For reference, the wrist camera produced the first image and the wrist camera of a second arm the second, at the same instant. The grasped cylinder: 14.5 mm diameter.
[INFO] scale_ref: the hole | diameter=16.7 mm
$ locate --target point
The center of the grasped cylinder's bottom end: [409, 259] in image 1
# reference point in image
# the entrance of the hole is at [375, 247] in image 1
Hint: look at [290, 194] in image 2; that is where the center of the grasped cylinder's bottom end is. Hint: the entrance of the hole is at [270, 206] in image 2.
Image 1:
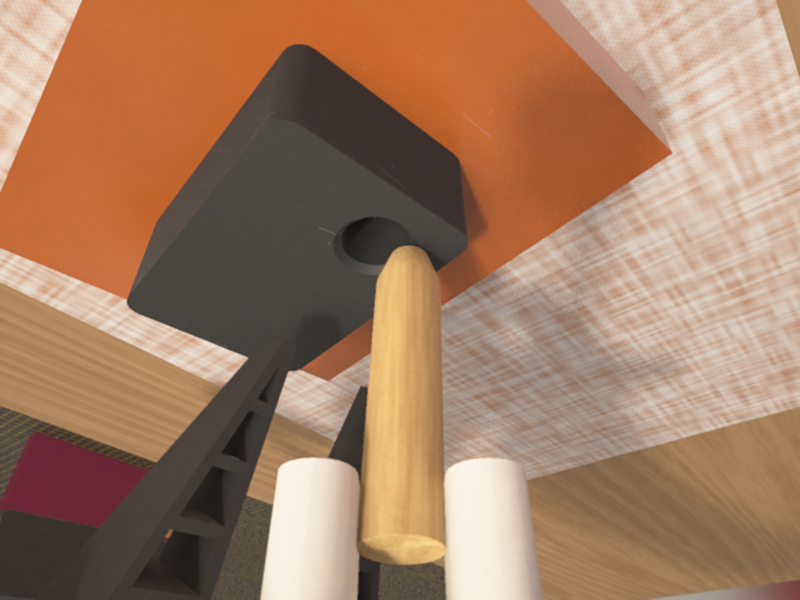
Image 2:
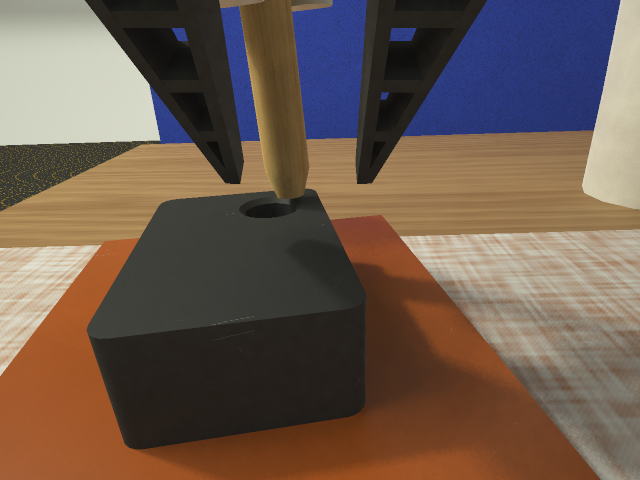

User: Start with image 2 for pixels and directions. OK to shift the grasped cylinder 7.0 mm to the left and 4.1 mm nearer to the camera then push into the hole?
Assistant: Not yet. Tilt the grasped cylinder's tail end 3.3 degrees to the right, pivoting on its tip. Then make that move, and guide it straight in.
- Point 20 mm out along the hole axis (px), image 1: [373, 315]
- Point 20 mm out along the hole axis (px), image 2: [264, 144]
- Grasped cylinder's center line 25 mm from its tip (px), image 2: [280, 117]
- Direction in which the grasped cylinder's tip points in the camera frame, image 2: [0.10, 0.91, 0.40]
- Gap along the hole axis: 2.2 mm
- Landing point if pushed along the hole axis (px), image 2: [291, 201]
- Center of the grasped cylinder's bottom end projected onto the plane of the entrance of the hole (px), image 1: [409, 252]
